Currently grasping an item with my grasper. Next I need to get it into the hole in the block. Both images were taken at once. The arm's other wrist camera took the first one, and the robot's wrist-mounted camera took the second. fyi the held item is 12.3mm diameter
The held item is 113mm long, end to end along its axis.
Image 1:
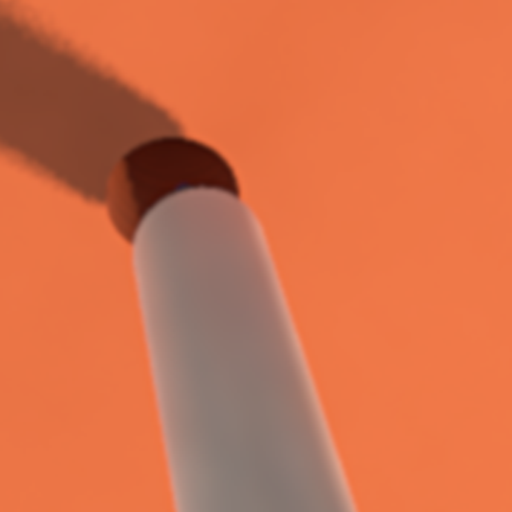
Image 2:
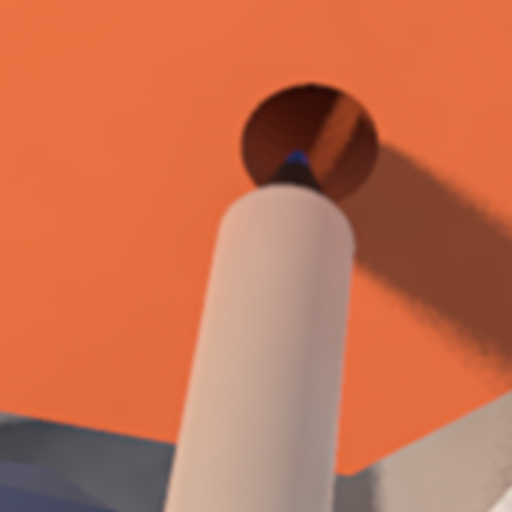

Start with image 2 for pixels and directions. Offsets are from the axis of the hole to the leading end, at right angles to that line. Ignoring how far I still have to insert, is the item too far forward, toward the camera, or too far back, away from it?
It's too far back.
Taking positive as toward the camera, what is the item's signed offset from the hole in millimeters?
-0.8 mm
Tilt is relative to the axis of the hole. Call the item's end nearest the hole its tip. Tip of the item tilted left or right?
Right
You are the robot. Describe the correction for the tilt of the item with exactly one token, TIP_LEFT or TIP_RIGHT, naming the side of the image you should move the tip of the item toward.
TIP_LEFT
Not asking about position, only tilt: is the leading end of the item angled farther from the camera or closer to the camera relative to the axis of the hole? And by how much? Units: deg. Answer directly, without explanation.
closer, 5 deg
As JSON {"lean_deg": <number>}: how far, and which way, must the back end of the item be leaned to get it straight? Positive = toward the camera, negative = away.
{"lean_deg": 5}
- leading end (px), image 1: (183, 190)
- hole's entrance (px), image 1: (172, 197)
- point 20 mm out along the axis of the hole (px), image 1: (170, 301)
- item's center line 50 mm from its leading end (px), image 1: (244, 432)
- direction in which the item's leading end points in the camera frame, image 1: [-0.19, -0.21, 0.96]
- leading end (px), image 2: (297, 155)
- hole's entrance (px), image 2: (309, 146)
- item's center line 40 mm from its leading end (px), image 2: (261, 417)
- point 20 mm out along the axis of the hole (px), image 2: (318, 245)
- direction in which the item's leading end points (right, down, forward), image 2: [0.13, -0.50, 0.85]
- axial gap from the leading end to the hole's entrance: 0.2 mm
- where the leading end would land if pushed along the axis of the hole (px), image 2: (297, 154)
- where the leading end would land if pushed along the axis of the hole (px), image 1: (183, 189)
